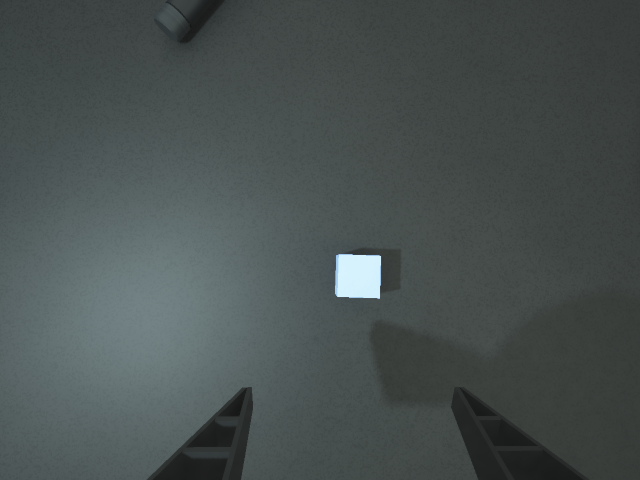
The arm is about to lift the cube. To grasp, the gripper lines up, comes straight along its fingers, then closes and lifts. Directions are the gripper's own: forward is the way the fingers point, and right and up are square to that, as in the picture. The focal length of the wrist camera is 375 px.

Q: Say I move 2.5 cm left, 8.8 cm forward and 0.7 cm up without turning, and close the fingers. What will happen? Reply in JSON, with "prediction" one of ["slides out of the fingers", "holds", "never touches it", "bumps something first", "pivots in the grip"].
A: {"prediction": "bumps something first"}

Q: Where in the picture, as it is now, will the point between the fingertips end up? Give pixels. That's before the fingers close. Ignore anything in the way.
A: [296, 273]

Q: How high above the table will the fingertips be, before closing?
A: 1.2 cm
